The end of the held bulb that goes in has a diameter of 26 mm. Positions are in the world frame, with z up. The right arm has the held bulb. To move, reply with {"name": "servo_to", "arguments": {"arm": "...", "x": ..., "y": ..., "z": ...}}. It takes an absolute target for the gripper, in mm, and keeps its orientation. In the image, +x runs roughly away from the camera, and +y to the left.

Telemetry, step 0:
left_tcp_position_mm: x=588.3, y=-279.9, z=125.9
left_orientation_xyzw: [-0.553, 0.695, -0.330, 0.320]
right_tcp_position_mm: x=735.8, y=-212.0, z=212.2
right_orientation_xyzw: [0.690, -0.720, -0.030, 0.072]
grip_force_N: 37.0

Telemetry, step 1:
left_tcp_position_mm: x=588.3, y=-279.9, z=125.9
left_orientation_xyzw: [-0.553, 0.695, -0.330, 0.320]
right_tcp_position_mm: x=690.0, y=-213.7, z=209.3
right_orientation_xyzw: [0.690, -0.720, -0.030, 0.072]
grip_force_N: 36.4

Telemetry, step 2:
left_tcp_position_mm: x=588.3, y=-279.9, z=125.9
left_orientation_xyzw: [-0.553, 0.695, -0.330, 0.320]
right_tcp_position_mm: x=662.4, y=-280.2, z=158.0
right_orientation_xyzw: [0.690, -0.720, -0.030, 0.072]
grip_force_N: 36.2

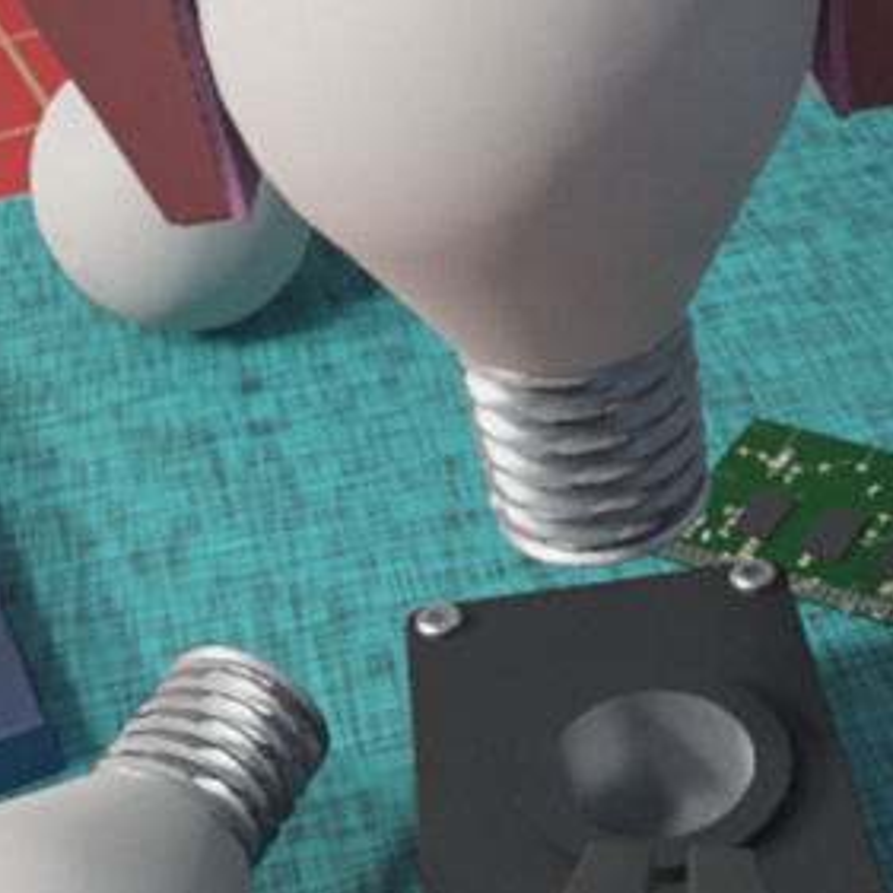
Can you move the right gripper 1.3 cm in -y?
{"name": "servo_to", "arguments": {"arm": "right", "x": 662.4, "y": -293.2, "z": 158.0}}

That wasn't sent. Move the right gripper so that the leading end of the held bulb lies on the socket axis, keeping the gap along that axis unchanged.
{"name": "servo_to", "arguments": {"arm": "right", "x": 660.8, "y": -283.0, "z": 158.0}}
